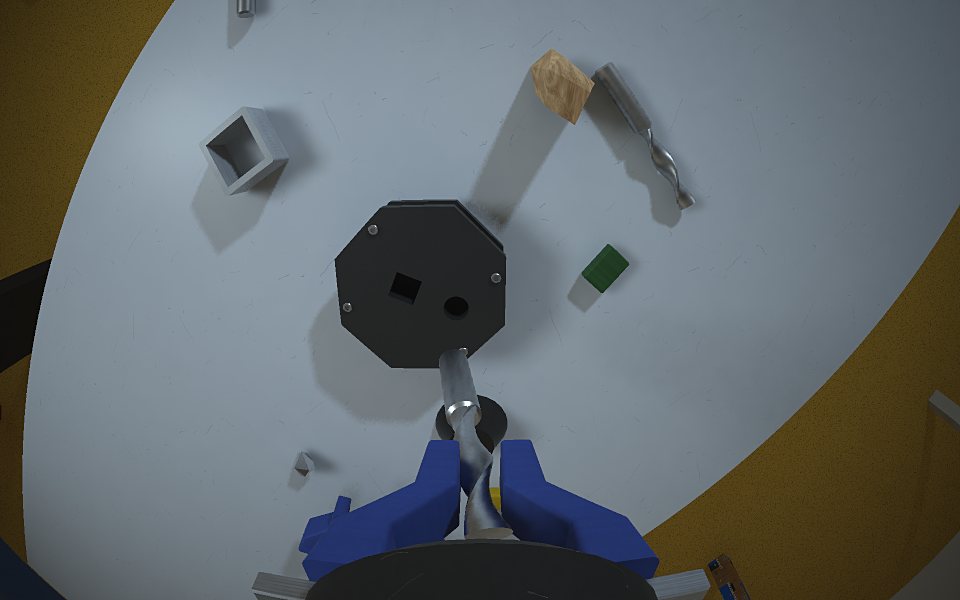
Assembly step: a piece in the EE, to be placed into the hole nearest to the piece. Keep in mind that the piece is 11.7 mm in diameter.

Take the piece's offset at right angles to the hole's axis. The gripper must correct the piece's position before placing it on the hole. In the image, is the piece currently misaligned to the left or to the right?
To the right
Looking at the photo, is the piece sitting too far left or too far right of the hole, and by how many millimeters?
Too far right, 1.4 mm
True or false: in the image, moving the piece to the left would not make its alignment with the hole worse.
True
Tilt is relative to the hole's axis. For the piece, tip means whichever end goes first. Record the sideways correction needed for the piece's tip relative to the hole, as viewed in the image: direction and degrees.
Right, 8.1°
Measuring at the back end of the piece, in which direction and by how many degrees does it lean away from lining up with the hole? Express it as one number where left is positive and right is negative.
-8.1°
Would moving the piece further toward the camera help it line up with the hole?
Yes
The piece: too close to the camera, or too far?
Too far
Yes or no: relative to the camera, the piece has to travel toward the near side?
Yes
